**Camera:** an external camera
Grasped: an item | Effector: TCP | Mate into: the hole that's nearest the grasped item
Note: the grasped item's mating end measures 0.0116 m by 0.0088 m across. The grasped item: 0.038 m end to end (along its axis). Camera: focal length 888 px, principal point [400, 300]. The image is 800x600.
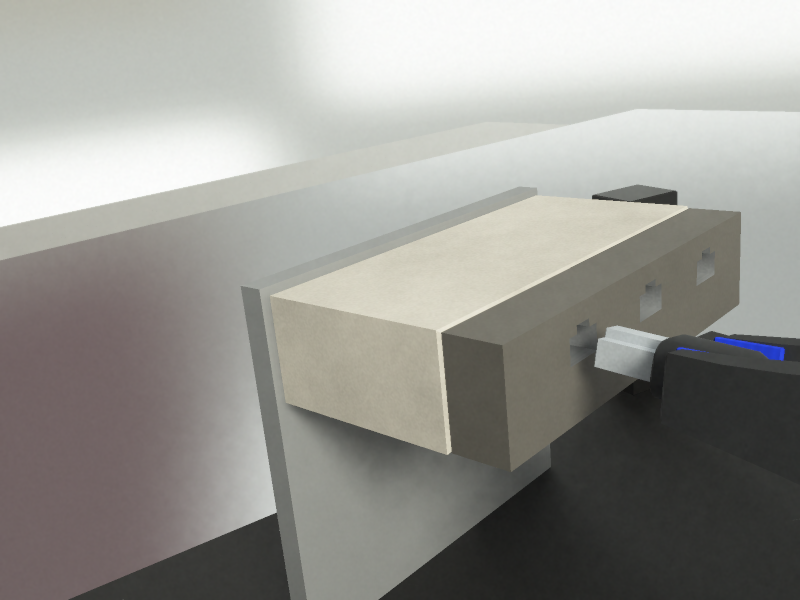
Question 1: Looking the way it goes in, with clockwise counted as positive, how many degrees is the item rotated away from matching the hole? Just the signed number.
+12
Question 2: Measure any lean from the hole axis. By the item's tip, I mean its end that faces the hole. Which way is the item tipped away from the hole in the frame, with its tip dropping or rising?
rising
